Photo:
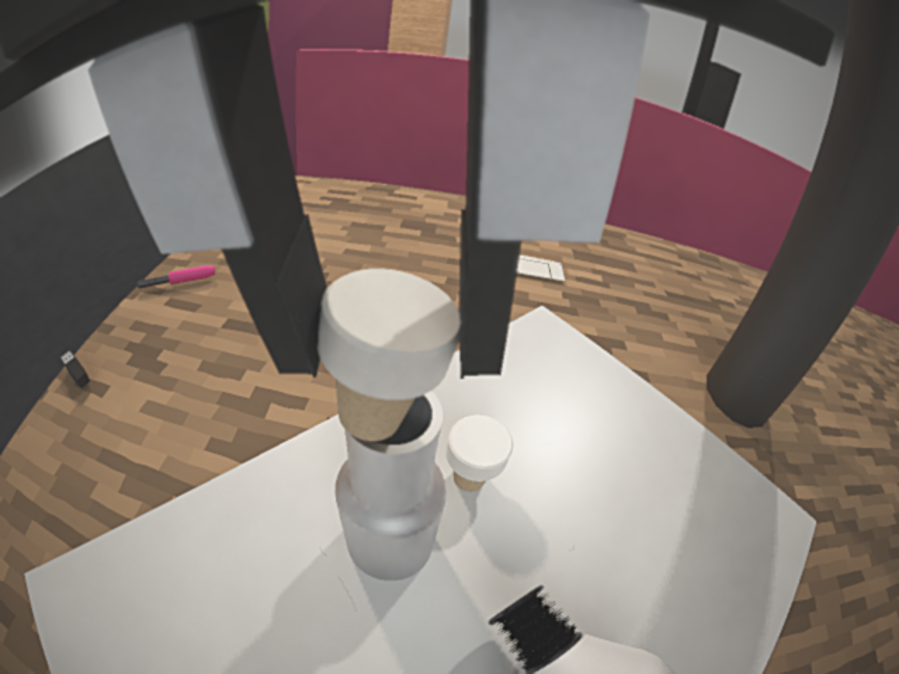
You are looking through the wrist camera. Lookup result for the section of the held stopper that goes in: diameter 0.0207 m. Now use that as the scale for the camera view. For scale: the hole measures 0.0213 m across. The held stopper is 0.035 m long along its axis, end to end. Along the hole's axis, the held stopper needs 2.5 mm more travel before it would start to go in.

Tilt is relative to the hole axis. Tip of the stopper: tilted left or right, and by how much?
Left by 9°
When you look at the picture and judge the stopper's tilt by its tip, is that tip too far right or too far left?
The tip is too far left.
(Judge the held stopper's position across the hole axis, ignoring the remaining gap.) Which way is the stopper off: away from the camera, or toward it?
toward
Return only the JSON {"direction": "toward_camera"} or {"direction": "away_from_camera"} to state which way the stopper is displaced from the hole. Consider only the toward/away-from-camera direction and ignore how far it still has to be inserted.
{"direction": "toward_camera"}
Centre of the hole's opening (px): (392, 411)
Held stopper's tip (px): (369, 415)
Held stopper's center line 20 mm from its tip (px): (382, 359)
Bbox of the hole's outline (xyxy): [352, 381, 432, 445]
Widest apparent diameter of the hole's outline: 80 px
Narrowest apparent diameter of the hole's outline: 63 px
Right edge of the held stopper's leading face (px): (399, 418)
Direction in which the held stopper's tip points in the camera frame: [-0.27, 0.75, 0.60]
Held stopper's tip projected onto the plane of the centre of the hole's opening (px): (369, 421)
